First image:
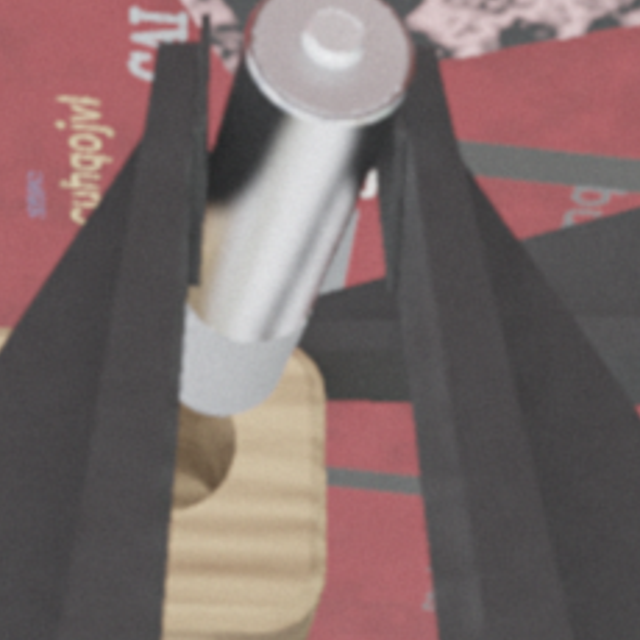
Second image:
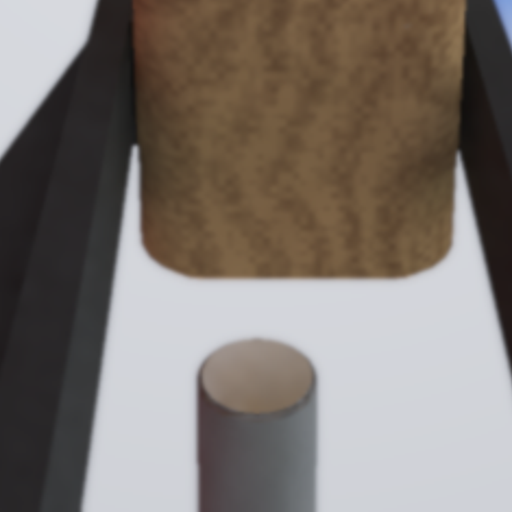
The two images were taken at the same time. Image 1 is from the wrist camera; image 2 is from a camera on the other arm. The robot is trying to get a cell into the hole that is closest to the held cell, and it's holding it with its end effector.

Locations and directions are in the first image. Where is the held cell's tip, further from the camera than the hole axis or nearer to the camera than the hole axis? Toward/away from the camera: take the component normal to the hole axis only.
Further

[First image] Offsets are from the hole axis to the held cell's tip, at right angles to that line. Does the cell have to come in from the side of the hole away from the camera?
Yes

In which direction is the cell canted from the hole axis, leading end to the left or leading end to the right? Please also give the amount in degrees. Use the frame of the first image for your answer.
6° left

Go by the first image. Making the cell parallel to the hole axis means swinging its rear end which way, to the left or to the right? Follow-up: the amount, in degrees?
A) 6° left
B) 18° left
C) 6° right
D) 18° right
A
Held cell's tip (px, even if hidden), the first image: [220, 350]
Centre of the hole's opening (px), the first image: [170, 441]
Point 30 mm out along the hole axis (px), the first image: [181, 284]
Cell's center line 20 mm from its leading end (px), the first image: [263, 233]
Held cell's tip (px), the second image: [257, 374]
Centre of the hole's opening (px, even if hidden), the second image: [268, 180]
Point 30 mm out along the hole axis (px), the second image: [267, 466]
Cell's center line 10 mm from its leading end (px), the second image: [257, 478]
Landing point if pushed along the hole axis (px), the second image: [257, 206]
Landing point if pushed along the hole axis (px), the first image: [210, 431]
